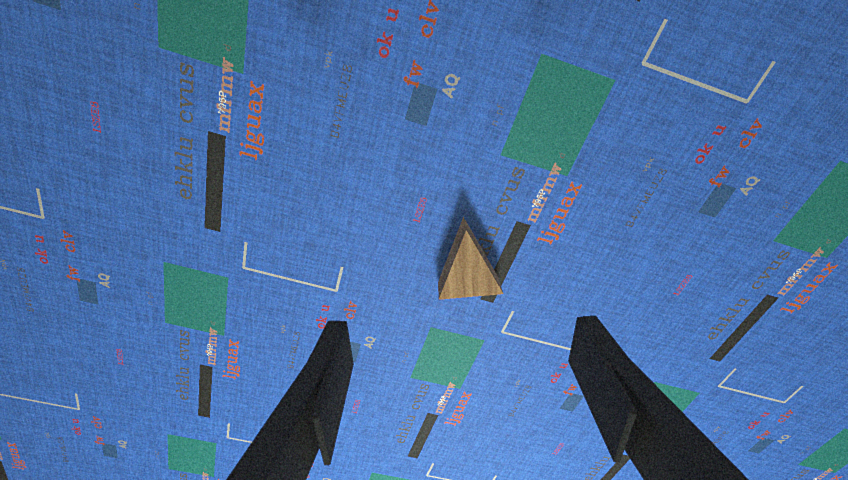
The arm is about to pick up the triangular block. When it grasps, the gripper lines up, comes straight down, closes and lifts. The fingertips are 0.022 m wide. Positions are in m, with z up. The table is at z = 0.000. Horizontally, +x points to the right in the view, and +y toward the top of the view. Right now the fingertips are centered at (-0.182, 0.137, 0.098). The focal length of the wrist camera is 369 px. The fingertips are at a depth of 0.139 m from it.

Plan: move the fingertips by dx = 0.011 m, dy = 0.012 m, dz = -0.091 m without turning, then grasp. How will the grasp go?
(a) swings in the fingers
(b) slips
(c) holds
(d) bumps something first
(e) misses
c

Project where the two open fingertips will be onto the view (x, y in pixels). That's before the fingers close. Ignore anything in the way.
(396, 217) and (540, 213)
